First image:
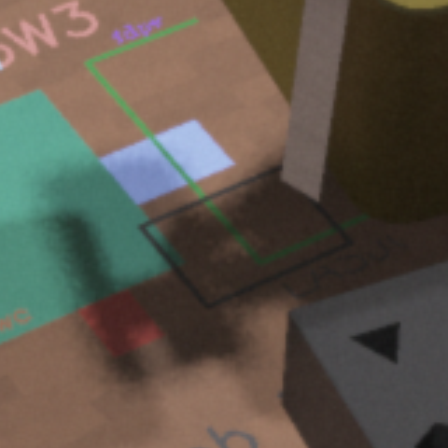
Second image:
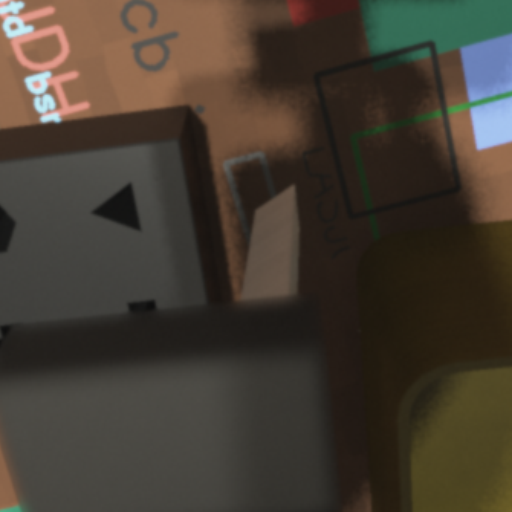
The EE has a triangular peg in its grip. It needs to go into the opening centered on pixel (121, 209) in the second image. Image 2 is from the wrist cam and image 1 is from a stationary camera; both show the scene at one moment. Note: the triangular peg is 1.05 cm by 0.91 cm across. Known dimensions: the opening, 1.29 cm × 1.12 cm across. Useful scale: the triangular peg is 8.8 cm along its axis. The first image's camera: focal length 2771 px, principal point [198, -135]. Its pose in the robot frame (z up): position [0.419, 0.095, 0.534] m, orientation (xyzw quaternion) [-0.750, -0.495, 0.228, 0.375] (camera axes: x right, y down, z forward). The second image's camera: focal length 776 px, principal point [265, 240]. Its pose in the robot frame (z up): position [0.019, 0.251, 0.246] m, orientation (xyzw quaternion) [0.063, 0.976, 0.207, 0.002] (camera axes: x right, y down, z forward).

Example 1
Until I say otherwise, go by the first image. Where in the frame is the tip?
[306, 184]

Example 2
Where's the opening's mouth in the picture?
[381, 341]

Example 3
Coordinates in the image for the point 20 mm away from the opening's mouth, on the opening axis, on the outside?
[388, 278]

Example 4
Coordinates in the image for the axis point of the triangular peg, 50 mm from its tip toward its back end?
[329, 29]

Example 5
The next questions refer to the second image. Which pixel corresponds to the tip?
[283, 207]

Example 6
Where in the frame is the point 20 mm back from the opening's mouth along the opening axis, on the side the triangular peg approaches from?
[107, 243]

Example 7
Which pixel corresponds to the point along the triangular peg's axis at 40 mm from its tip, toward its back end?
[275, 296]

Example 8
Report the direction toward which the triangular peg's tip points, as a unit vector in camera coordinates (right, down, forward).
[0.05, -0.42, 0.90]

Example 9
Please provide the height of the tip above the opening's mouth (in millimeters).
14.1 mm

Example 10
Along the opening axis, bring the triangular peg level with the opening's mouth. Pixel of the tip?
[280, 185]

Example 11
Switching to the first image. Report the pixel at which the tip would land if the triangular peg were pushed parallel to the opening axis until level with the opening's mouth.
[303, 227]

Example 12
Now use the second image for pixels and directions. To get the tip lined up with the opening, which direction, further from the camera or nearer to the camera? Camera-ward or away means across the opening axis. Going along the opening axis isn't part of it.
further

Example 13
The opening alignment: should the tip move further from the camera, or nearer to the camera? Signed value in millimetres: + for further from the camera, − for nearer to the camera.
12.3

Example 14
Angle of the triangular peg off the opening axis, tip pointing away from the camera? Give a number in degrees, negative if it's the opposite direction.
-2

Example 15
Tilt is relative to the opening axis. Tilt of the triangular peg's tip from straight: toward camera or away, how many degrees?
Toward, 2°

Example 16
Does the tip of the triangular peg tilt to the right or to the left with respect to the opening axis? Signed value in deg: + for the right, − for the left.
4

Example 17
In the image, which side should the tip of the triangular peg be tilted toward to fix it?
Left
